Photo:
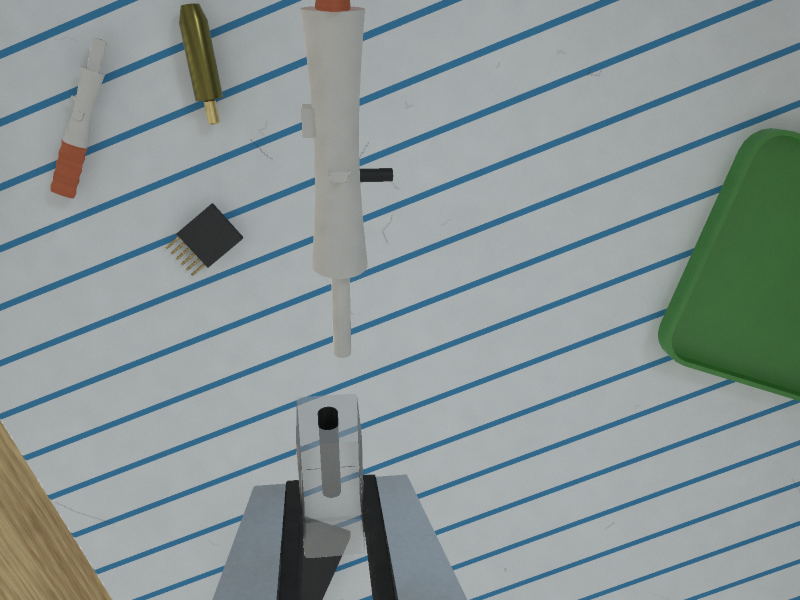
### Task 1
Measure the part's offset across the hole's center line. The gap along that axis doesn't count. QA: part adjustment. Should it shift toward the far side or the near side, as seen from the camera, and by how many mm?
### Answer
Far side, 3.1 mm
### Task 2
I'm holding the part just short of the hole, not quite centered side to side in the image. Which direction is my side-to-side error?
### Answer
Rightward.
